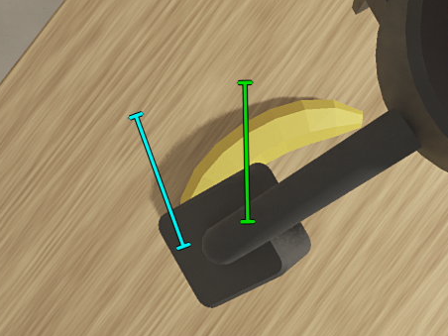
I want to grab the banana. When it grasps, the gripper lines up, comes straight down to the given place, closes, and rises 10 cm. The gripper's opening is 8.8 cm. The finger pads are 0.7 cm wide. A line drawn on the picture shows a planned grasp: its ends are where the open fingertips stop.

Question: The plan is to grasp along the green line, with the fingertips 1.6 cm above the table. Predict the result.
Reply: It slips out of the fingers as they lift.
